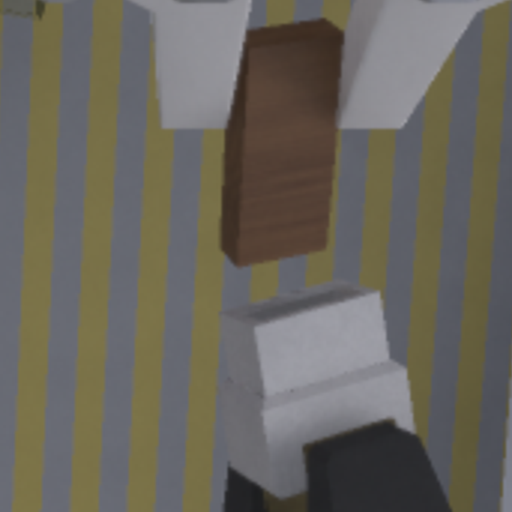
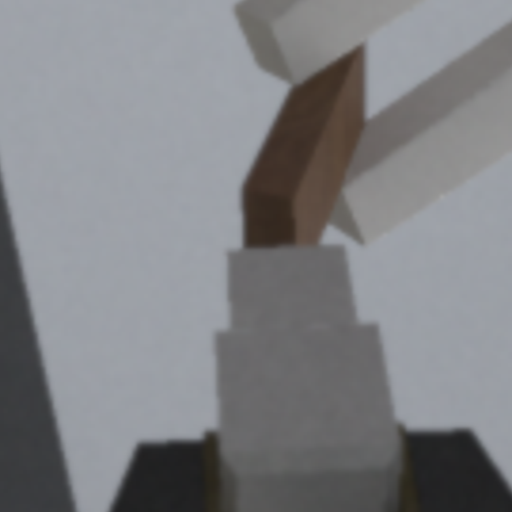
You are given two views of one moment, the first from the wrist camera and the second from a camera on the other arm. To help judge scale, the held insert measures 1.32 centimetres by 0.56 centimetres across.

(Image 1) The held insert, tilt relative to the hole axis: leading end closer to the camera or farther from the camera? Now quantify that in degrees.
18 degrees farther

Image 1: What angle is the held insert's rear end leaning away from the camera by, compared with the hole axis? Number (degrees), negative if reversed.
-18

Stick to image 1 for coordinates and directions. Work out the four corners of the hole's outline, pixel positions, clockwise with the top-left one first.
(241, 310), (332, 285), (355, 292), (262, 319)

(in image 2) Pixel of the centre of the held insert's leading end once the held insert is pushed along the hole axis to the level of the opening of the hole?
(275, 304)

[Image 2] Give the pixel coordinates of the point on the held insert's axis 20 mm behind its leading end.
(320, 129)

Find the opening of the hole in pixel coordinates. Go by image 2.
(286, 319)

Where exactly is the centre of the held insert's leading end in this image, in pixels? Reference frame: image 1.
(272, 248)

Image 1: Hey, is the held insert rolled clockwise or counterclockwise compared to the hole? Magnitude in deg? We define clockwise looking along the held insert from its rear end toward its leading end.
1 degree clockwise

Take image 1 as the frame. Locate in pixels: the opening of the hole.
(298, 301)

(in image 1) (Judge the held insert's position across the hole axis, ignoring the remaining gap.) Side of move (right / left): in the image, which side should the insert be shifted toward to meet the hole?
Right

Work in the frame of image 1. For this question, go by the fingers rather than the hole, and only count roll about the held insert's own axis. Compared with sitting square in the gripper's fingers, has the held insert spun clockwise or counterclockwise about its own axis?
counterclockwise

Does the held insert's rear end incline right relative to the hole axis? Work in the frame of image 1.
yes

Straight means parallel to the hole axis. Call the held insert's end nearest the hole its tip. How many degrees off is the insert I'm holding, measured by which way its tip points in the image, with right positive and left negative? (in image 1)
-11°

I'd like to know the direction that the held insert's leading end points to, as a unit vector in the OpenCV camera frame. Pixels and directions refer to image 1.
[0.00, 0.84, 0.54]

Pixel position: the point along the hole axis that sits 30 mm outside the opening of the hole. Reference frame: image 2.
(265, 118)

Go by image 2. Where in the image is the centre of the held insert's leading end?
(269, 245)

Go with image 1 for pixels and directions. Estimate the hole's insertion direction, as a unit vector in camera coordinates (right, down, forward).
[0.18, 0.95, 0.24]

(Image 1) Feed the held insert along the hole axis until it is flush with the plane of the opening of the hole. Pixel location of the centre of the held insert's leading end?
(281, 304)

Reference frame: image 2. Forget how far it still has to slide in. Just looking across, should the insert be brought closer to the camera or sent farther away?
farther away

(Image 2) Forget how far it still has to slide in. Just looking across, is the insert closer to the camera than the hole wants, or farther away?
closer
